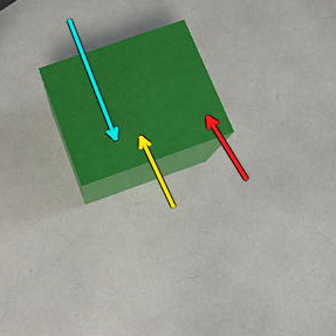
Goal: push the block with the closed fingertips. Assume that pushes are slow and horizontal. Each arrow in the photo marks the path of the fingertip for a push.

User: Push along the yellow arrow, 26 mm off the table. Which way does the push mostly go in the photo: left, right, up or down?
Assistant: up

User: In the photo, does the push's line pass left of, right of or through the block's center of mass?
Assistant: Through it

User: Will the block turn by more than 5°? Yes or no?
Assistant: No
